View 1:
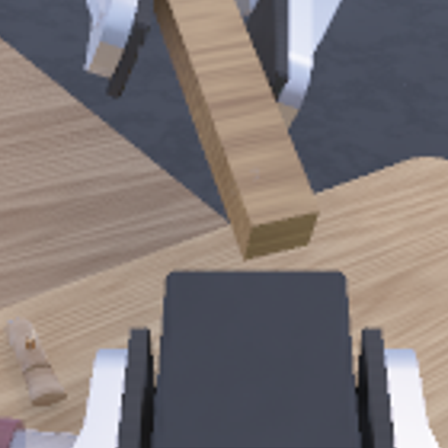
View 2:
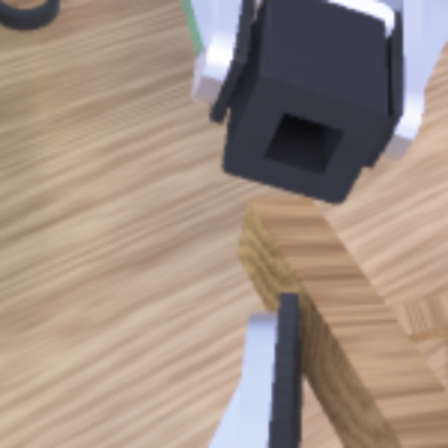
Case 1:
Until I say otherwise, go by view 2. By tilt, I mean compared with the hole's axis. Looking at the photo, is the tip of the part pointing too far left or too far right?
It's pointing too far left.
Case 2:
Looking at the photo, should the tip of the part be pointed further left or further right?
It should be pointed further right.
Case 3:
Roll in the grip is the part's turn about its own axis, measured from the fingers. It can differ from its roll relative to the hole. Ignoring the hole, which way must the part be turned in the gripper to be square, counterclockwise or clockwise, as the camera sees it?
It must be turned counterclockwise in the gripper.
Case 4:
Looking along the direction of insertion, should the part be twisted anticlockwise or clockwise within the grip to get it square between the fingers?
anticlockwise
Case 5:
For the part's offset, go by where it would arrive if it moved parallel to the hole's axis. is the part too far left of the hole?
yes
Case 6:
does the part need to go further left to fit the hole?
no
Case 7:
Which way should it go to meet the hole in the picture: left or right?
Right
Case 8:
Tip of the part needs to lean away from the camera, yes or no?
No
